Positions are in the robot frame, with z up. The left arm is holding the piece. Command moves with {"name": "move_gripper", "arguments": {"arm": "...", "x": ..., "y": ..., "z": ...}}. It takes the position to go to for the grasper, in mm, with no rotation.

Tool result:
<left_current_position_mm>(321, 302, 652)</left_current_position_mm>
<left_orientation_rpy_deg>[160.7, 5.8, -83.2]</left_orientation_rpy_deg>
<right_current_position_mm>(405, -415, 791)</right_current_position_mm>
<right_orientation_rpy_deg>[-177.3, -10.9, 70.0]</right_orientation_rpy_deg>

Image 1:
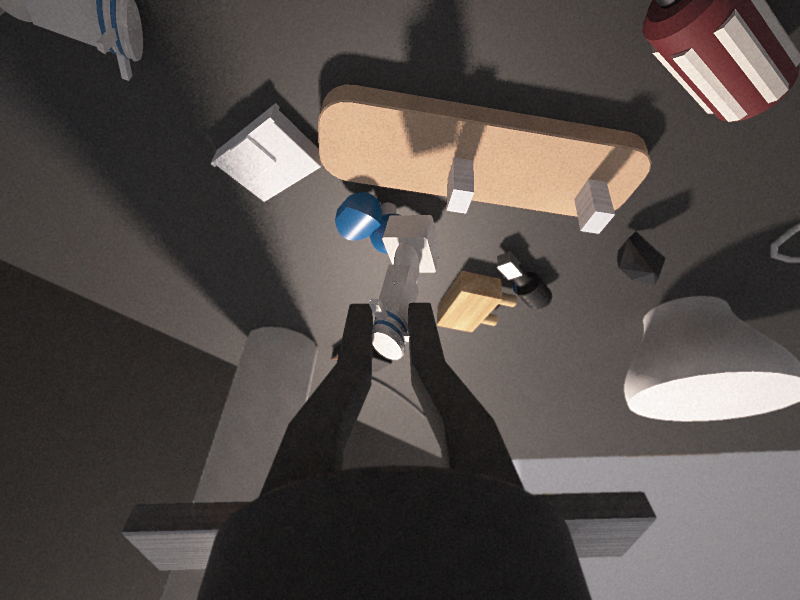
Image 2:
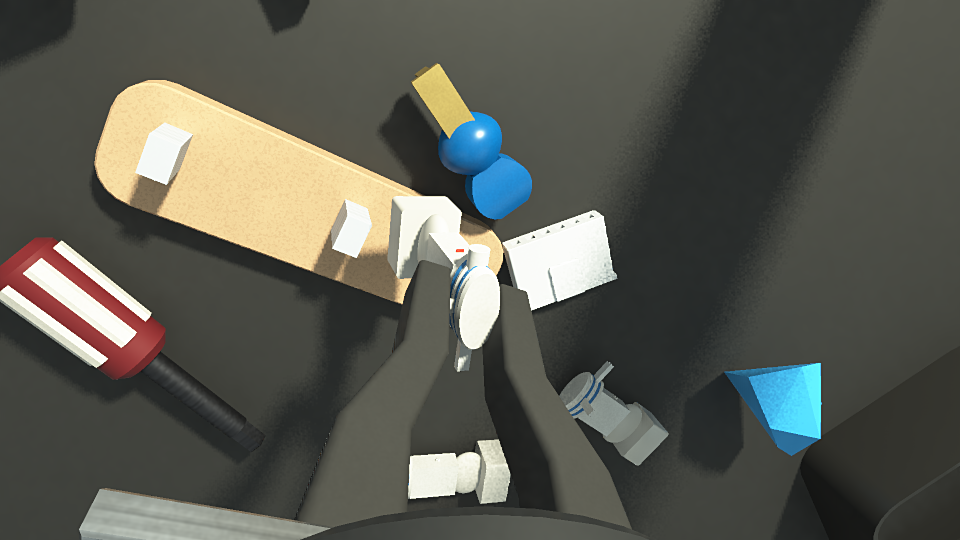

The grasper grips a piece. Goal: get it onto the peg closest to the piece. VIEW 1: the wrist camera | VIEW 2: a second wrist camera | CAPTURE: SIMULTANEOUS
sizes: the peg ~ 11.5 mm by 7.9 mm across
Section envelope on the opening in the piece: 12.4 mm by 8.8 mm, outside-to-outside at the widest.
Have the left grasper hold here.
{"name": "move_gripper", "arguments": {"arm": "left", "x": 321, "y": 302, "z": 652}}
